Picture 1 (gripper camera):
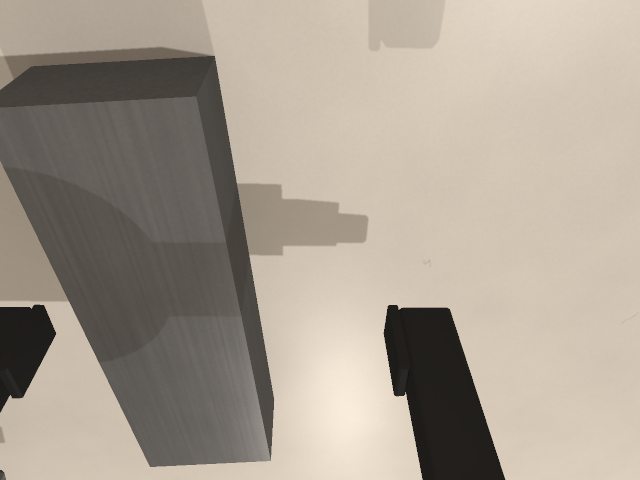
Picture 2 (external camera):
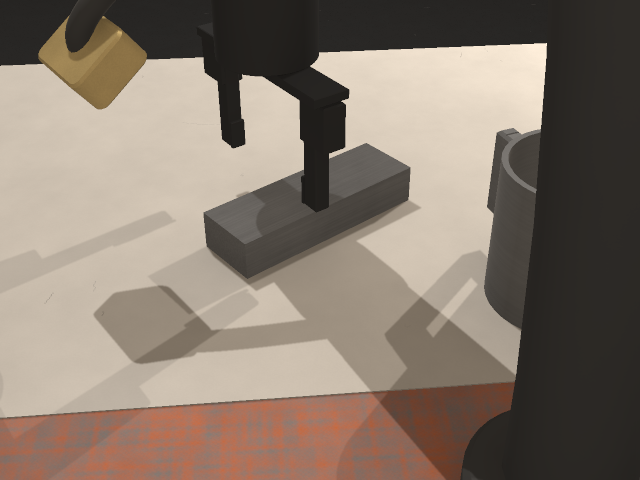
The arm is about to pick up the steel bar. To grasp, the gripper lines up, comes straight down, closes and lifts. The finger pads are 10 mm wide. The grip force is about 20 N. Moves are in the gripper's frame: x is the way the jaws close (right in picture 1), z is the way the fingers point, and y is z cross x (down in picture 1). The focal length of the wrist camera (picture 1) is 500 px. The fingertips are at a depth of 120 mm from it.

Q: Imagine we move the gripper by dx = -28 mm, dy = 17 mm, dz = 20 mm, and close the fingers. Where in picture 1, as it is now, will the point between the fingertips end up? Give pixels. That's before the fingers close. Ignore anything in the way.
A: (138, 309)

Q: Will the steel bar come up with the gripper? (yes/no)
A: yes

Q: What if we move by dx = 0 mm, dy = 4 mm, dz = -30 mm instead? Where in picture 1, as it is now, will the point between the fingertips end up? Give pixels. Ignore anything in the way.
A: (202, 442)

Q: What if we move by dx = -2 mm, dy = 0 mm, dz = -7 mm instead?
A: (209, 339)

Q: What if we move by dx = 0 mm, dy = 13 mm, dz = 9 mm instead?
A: (227, 326)

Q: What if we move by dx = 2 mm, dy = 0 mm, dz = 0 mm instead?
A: (230, 317)

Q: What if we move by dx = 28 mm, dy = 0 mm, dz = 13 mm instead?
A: (335, 282)

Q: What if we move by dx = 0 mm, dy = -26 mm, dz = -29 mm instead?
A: (182, 334)

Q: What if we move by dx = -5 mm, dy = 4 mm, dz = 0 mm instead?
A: (200, 329)
